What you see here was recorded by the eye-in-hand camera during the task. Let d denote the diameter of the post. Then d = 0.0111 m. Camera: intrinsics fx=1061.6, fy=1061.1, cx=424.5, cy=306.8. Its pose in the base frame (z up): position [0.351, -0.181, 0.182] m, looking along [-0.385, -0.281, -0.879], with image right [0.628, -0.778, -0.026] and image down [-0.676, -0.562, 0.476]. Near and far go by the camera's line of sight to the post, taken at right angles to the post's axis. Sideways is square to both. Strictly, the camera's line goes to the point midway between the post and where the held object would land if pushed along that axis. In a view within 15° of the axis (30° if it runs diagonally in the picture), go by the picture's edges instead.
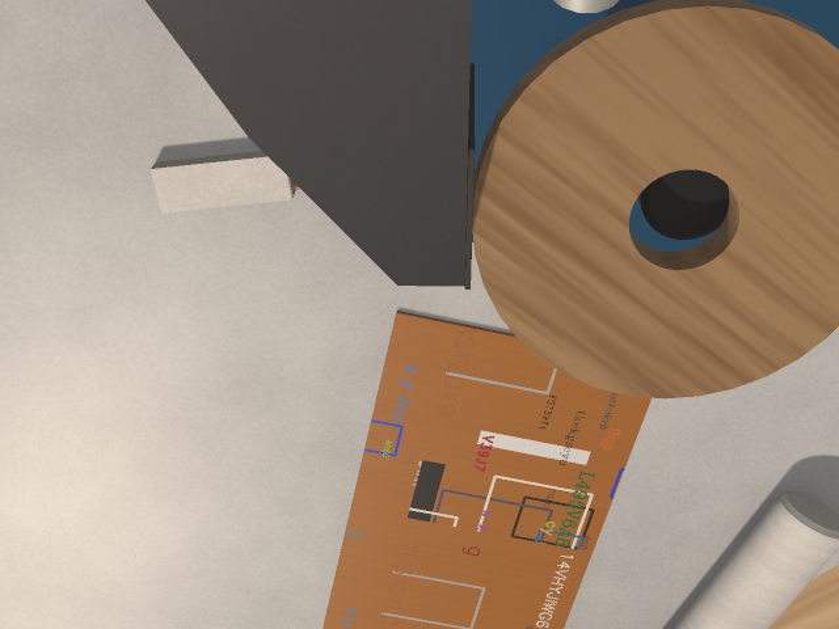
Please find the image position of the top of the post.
(690, 198)
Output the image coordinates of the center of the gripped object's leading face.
(676, 204)
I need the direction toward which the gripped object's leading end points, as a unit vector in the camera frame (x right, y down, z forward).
[0.03, -0.48, 0.88]
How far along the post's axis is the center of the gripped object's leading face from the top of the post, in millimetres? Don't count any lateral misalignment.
1.5 mm
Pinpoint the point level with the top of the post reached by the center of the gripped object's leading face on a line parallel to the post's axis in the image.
(673, 198)
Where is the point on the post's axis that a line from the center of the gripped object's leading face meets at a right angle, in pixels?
(692, 203)
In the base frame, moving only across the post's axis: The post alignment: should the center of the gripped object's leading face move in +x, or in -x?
+x
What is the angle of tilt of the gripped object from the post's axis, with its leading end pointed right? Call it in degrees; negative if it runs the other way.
0
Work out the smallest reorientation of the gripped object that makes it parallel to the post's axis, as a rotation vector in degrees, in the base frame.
[0, 0, 0]
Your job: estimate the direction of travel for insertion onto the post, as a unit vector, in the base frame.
[0.00, 0.00, -1.00]
